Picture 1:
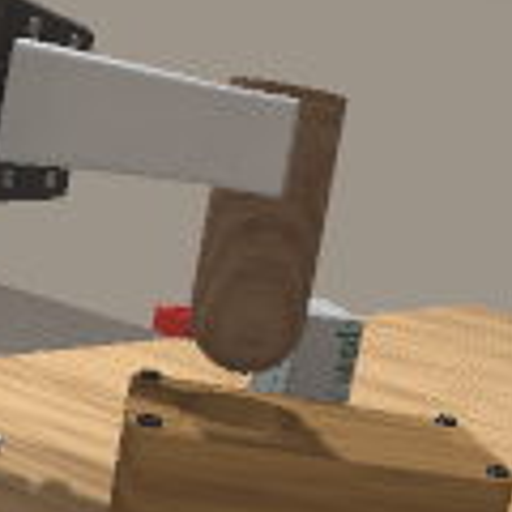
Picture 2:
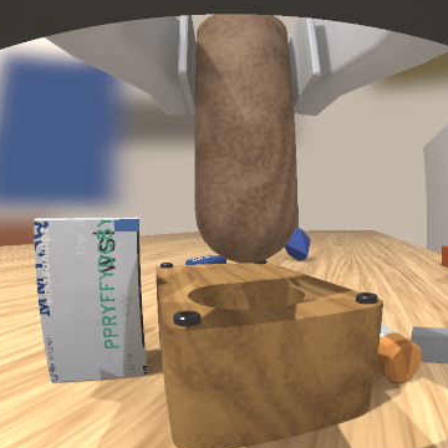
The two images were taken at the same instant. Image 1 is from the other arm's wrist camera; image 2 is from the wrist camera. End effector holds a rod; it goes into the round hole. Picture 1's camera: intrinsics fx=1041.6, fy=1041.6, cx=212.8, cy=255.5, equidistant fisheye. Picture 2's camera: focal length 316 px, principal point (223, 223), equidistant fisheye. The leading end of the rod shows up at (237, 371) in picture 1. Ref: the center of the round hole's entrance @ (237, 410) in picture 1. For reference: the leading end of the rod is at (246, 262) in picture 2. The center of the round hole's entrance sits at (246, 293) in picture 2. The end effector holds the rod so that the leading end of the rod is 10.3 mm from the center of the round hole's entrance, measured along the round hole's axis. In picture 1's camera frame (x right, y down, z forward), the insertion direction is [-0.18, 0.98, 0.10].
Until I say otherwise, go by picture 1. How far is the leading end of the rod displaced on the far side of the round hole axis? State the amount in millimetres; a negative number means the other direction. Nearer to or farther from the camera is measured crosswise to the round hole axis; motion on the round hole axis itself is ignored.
0.2
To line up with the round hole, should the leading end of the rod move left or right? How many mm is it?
1.9 mm right
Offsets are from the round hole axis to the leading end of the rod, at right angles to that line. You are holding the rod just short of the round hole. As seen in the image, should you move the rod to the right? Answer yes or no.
Yes
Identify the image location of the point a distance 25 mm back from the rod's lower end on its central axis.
(254, 278)
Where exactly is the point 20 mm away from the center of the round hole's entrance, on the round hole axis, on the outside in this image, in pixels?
(250, 337)
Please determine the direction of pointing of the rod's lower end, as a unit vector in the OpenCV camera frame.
[-0.18, 0.98, 0.10]
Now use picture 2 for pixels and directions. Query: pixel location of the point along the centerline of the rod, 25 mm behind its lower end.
(246, 179)
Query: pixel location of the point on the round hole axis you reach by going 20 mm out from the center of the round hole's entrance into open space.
(246, 229)
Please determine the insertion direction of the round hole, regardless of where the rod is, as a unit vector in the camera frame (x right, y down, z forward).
[0.01, 1.00, 0.01]
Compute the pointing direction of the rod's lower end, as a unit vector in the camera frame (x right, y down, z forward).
[0.01, 1.00, 0.01]
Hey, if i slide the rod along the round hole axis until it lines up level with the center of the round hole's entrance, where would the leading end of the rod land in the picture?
(246, 295)
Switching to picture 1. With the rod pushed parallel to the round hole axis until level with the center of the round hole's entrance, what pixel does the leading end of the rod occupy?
(230, 408)
